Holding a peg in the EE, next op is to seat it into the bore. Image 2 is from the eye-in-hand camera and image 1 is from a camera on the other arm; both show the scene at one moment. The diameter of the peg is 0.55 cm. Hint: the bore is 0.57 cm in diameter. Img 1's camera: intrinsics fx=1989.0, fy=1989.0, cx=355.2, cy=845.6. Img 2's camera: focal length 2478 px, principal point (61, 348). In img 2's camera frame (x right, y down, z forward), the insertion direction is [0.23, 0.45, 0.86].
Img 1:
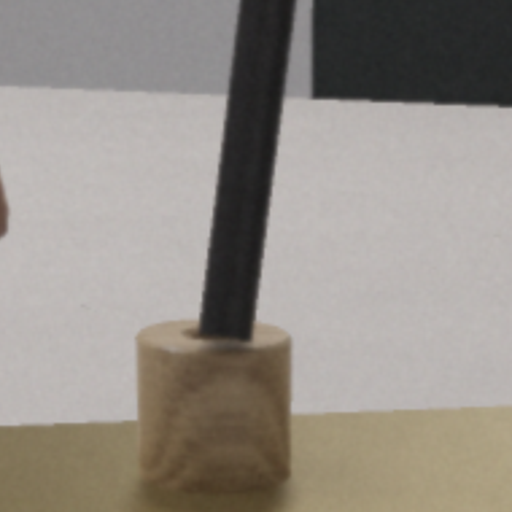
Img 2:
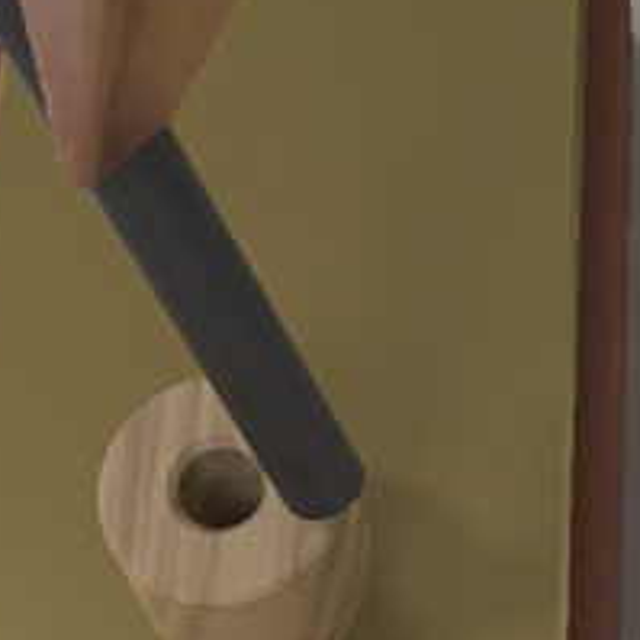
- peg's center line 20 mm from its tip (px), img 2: (206, 286)
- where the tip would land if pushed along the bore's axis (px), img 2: (325, 489)
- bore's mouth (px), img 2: (219, 484)
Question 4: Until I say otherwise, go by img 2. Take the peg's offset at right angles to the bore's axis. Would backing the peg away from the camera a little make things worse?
No
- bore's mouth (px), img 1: (214, 333)
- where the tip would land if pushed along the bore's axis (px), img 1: (224, 347)
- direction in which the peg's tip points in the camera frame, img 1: [-0.14, 0.97, 0.19]
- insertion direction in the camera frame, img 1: [-0.02, 0.90, 0.44]
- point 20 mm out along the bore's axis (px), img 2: (158, 340)
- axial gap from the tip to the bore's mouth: 0.9 mm
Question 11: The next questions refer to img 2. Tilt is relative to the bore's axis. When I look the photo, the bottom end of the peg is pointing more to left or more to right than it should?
right
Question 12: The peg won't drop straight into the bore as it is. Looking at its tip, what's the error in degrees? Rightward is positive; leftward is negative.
+7°
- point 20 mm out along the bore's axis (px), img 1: (212, 127)
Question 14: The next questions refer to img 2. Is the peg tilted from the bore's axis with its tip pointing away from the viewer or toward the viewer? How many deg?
15° toward
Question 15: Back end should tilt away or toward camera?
toward
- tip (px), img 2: (323, 483)
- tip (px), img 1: (224, 338)
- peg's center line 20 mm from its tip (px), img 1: (251, 129)
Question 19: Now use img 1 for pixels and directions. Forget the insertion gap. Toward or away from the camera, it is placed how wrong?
Too much toward the camera
